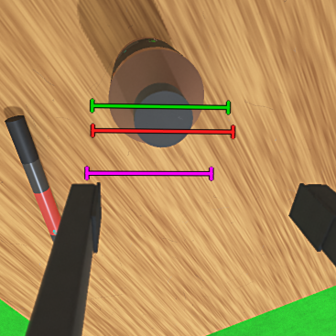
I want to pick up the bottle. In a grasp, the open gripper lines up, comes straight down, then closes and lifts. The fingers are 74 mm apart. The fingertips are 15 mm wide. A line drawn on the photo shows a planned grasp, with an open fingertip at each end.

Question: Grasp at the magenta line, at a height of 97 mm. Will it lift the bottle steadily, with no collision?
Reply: No
